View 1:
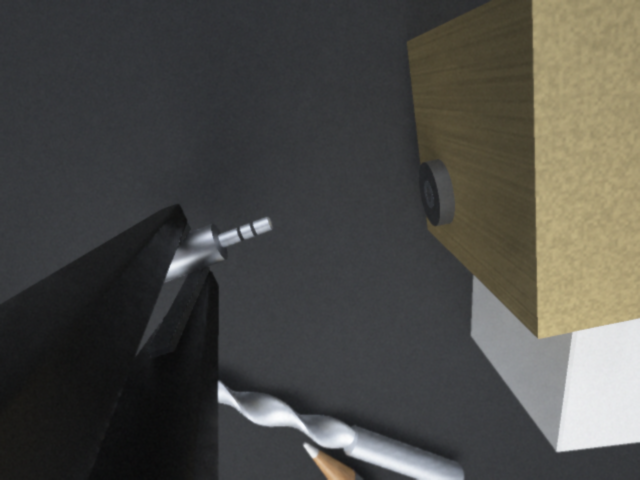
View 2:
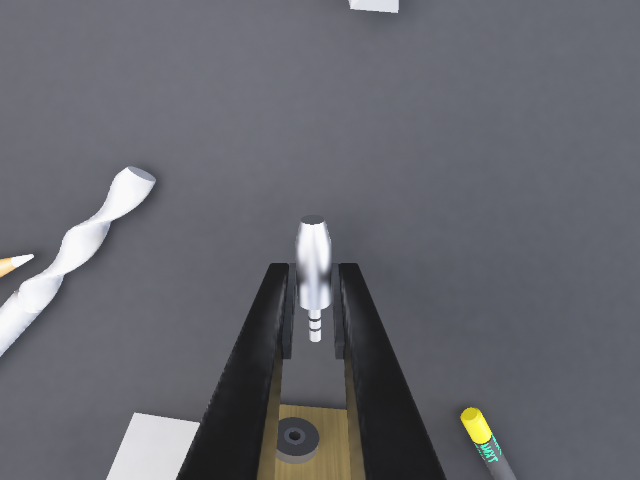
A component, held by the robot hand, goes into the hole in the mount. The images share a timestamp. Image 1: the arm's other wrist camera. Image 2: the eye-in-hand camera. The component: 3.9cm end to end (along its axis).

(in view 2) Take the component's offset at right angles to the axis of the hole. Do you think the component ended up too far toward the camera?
Yes

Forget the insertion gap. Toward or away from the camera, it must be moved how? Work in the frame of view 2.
Away from the camera

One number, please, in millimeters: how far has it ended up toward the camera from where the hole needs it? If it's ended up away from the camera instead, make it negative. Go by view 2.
+1 mm

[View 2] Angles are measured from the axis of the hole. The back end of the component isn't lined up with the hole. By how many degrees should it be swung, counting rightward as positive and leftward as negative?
+8°

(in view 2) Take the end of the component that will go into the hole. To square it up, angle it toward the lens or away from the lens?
Toward the lens

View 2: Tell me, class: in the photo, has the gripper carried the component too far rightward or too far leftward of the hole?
It has carried it too far rightward.

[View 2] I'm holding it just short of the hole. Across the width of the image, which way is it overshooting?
To the right.

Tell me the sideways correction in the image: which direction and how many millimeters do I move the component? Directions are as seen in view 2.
Left, 2 mm
